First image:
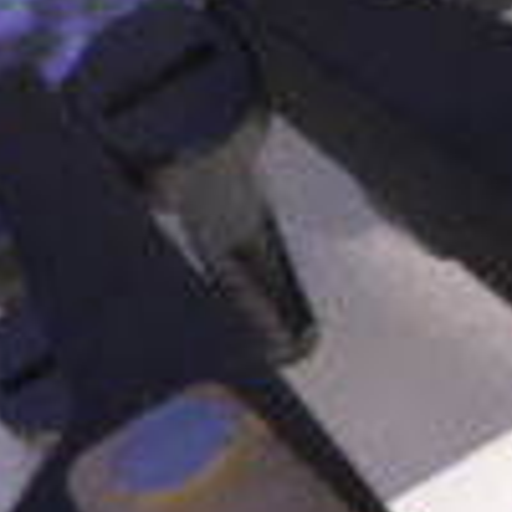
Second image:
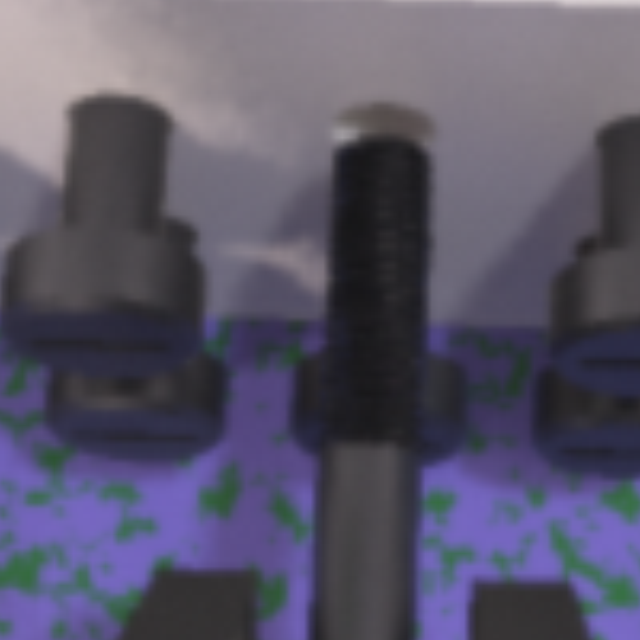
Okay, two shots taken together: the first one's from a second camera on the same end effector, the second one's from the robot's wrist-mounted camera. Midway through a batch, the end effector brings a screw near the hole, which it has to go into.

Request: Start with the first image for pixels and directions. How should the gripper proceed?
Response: It's lined up and straight, so slide it straight in.
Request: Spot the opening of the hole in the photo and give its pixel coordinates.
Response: [277, 327]
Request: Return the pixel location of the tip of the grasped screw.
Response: [273, 318]
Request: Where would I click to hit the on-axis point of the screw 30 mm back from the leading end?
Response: [181, 124]
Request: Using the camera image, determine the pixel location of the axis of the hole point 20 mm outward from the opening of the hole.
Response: [220, 209]
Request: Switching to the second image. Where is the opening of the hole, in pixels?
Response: [385, 129]
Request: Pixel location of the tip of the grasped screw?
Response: [383, 156]
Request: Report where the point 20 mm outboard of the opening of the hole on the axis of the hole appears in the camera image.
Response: [371, 457]
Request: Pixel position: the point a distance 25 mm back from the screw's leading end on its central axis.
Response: [364, 576]
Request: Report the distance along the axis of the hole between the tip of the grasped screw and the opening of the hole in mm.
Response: 1.7 mm
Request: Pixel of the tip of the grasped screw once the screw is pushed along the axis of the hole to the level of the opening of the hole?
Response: [384, 129]
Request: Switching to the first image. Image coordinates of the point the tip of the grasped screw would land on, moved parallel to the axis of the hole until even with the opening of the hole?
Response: [277, 327]
